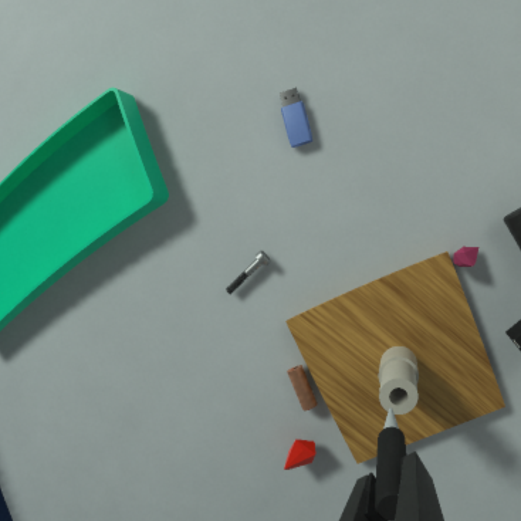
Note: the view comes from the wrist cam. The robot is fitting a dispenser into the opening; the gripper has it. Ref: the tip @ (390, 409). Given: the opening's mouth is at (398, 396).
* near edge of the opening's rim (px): (398, 387)
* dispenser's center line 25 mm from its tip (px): (391, 427)
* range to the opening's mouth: 26.5 cm
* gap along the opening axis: 0.0172 m
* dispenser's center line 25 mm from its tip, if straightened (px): (390, 428)
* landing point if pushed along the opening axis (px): (391, 398)
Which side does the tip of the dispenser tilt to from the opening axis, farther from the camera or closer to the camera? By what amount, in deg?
1° farther
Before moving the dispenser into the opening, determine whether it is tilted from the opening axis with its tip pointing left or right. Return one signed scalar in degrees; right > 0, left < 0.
-1
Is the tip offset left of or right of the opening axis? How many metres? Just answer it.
0.0041 m left
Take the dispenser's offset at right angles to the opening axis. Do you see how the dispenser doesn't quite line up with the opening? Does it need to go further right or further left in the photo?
It needs to go further right.
